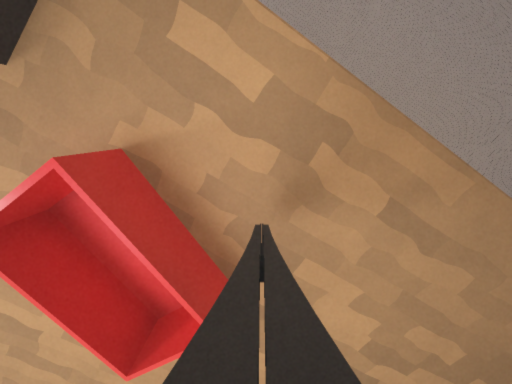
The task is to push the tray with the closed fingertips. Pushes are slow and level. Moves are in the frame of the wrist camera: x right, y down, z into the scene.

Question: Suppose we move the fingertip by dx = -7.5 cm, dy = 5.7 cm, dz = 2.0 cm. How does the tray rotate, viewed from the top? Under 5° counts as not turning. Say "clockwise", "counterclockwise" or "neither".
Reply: clockwise
